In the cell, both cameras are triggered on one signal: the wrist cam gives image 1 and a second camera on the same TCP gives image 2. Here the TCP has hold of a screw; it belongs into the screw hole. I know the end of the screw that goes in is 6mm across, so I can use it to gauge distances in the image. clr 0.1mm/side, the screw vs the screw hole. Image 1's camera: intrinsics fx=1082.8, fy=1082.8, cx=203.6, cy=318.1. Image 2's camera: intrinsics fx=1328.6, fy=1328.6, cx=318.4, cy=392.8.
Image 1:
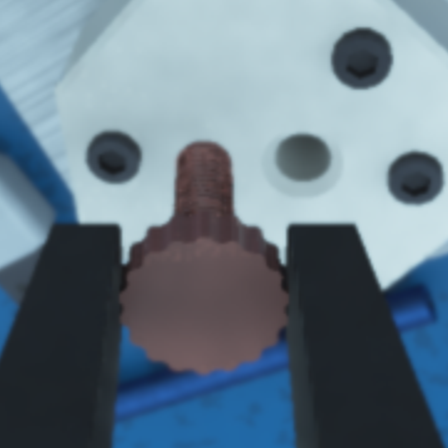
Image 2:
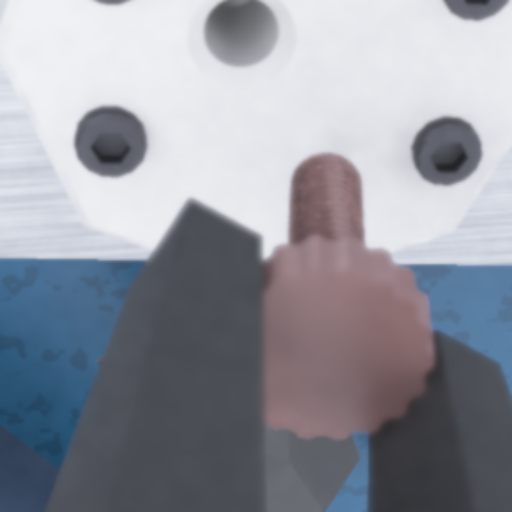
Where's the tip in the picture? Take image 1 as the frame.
[204, 164]
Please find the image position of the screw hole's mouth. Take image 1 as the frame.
[302, 164]
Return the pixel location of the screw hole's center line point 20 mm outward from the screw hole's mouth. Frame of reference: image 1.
[293, 277]
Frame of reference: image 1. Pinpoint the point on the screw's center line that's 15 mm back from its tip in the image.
[204, 248]
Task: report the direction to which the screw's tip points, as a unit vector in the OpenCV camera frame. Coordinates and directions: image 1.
[0.00, -0.61, 0.79]
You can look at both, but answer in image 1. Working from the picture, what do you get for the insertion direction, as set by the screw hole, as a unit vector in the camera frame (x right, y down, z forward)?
[0.11, -0.64, 0.76]
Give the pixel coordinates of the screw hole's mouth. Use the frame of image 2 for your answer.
[242, 38]
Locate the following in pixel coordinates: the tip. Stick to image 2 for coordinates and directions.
[325, 183]
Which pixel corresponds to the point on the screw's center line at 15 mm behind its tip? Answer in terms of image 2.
[326, 284]
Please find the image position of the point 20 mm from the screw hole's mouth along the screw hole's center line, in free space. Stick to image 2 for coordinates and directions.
[263, 160]
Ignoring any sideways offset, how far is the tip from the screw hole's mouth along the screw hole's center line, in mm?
8.3 mm
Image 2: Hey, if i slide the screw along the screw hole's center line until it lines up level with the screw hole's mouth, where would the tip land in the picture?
[314, 134]
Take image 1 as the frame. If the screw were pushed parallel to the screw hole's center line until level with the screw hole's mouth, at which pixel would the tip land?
[212, 123]
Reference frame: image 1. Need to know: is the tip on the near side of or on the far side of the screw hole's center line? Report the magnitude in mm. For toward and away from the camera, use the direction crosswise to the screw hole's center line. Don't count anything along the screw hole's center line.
Near side, 3.5 mm
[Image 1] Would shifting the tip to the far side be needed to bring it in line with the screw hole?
Yes
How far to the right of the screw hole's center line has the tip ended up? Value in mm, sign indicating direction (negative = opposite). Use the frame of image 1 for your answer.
-10.2
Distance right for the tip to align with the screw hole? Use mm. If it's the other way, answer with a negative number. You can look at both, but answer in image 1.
10.2
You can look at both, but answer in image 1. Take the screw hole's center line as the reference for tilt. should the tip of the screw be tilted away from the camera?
no
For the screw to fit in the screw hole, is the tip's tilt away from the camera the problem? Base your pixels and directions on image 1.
Yes
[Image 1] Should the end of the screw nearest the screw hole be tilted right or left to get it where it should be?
right
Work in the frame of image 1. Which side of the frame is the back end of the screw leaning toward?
Right
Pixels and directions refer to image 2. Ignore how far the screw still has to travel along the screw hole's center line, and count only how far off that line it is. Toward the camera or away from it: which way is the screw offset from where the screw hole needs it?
Away
